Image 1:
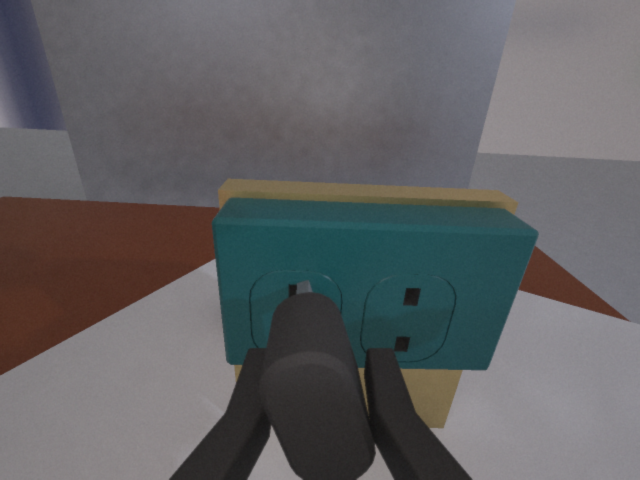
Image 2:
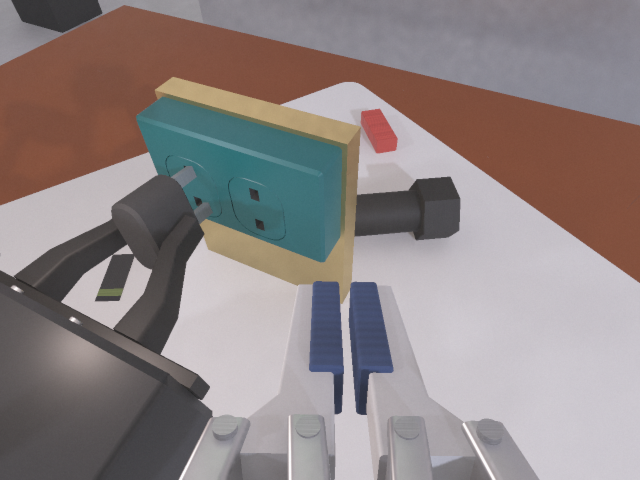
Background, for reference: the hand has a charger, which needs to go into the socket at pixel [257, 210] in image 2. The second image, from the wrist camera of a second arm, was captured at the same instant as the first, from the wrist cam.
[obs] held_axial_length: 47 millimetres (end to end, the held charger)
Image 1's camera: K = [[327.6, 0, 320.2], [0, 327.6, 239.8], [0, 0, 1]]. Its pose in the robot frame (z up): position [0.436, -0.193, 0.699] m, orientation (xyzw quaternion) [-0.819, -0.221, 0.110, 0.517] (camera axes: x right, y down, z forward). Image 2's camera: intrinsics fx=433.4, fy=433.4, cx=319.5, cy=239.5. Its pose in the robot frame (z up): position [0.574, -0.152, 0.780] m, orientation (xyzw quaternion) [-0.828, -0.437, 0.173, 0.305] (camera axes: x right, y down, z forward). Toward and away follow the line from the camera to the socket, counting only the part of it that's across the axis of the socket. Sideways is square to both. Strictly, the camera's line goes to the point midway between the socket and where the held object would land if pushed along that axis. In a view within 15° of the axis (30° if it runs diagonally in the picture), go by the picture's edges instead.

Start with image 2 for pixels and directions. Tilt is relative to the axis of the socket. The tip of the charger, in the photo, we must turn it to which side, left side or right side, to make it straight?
left
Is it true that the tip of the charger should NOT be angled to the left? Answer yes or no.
no
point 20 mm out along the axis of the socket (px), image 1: (422, 364)
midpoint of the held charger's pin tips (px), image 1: (315, 315)
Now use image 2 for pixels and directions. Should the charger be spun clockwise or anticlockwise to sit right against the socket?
clockwise
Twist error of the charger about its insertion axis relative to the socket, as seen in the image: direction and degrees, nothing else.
counterclockwise 19°
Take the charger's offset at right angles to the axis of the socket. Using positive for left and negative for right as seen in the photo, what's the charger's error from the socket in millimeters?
+28.8 mm
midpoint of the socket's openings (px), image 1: (406, 321)
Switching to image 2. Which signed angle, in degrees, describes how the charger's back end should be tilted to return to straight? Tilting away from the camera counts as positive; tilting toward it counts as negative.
+8°
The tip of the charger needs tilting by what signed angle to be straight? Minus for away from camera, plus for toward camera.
+8°
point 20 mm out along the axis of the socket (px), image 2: (235, 236)
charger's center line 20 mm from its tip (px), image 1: (316, 351)
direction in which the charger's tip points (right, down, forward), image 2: [0.43, -0.58, 0.69]
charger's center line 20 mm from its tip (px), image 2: (175, 209)
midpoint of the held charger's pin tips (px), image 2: (200, 189)
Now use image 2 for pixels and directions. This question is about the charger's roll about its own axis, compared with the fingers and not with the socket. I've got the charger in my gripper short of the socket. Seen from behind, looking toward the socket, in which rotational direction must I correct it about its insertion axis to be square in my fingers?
Clockwise
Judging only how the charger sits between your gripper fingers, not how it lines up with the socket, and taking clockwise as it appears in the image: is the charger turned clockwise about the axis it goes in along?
No
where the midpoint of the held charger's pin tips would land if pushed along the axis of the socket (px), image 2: (203, 187)
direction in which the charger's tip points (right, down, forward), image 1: [-0.04, -0.30, 0.95]
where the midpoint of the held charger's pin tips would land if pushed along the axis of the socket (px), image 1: (315, 312)
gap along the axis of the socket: 2.2 mm
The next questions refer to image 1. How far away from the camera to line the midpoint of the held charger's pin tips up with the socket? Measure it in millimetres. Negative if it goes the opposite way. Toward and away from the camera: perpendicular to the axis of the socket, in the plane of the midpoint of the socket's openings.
+11.7
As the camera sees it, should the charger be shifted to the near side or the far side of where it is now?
the far side
